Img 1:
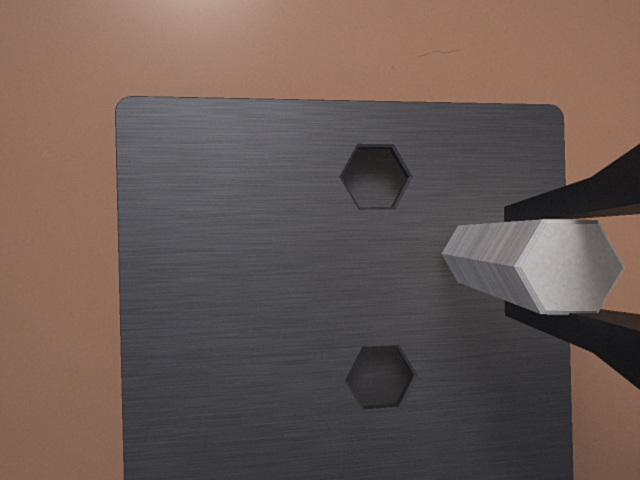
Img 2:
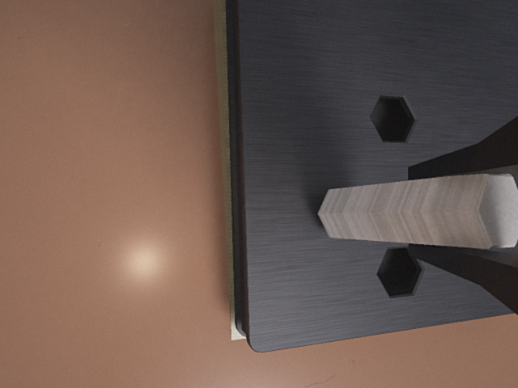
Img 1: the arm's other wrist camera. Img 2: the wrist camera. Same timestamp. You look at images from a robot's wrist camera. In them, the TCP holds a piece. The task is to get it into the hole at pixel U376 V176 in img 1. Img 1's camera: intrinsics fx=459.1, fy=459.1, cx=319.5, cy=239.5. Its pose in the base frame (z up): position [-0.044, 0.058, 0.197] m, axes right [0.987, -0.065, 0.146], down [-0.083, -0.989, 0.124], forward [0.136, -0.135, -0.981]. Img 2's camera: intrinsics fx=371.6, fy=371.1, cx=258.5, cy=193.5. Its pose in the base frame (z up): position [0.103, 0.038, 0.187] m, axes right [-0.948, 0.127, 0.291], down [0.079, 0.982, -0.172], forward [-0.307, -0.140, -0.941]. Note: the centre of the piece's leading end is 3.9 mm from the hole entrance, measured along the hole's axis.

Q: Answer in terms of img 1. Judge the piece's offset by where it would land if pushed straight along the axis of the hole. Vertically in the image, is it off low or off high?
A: Low
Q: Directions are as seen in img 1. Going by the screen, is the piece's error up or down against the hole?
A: The error is down on the screen.
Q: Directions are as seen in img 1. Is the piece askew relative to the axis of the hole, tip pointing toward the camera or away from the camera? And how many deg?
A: Away, 10°
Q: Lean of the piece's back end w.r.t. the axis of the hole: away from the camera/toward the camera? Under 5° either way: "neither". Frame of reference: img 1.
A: Toward
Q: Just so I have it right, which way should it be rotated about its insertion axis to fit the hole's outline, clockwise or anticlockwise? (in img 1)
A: Anticlockwise
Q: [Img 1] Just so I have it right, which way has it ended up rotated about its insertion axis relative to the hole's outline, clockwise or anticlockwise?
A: Clockwise
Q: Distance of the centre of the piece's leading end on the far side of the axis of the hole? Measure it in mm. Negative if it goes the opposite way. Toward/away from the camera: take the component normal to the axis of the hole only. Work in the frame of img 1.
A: 27.8
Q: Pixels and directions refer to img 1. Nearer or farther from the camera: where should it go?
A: nearer
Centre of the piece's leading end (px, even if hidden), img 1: (473, 253)
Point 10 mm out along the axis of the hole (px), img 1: (384, 172)
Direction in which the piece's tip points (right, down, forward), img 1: [0.03, -0.01, 1.00]
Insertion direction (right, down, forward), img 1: [-0.14, 0.01, 0.99]
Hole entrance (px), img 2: (401, 271)
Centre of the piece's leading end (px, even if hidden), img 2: (338, 213)
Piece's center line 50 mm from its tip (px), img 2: (453, 211)
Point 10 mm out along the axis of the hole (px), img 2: (417, 275)
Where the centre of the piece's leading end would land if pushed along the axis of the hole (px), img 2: (333, 213)
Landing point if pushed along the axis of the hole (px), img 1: (467, 253)
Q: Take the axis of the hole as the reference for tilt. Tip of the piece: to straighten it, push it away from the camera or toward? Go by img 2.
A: Away
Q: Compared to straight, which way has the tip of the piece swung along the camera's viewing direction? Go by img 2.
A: Toward the camera
